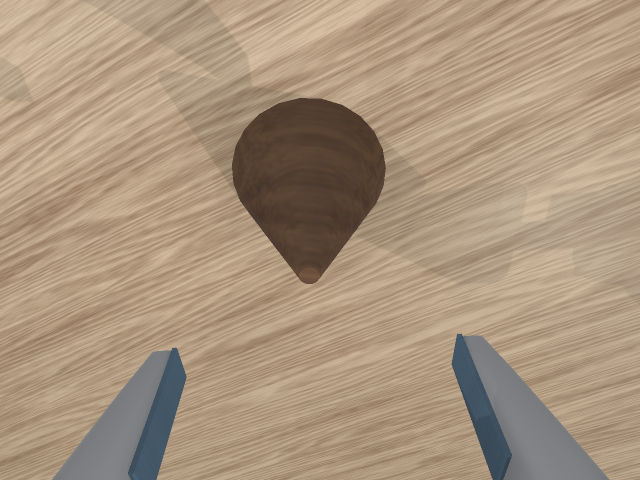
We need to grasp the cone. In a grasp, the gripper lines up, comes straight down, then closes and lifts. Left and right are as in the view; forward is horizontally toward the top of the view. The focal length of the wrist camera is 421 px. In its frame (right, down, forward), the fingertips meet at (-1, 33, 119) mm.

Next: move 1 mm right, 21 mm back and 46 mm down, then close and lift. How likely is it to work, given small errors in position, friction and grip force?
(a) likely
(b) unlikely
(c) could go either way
b

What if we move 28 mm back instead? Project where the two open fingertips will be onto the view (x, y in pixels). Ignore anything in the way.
(197, 420) and (438, 409)

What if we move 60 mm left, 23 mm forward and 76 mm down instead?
(68, 178) and (260, 168)
